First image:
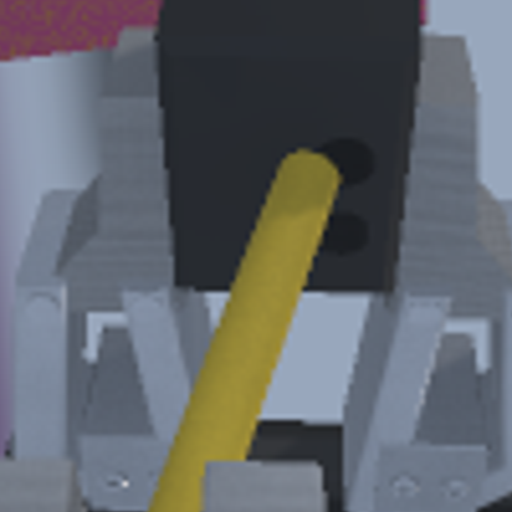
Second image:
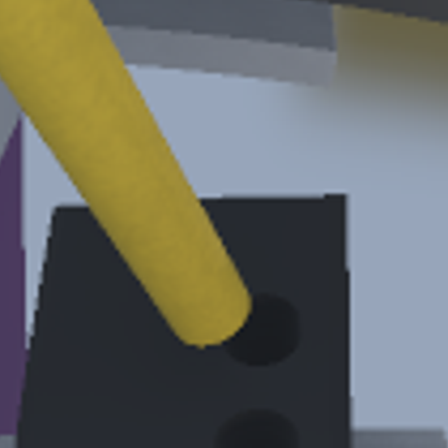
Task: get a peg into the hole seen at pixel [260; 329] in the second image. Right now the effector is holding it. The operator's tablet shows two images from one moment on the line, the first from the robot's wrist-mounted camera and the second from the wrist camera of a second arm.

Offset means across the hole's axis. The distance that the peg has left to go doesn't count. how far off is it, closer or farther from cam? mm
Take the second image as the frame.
farther, 0.9 mm
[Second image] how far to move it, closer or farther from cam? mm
closer, 0.9 mm
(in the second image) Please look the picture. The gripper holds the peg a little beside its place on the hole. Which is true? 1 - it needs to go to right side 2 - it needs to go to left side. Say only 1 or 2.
1
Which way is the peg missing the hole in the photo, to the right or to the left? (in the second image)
It's missing it to the left.
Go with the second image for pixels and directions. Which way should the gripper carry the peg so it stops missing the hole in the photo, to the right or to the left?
It should carry it to the right.
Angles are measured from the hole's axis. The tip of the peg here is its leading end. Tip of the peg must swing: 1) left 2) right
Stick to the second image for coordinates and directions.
1
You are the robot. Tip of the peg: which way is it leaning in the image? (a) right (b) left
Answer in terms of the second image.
a
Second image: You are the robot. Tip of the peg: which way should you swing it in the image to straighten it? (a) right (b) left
b
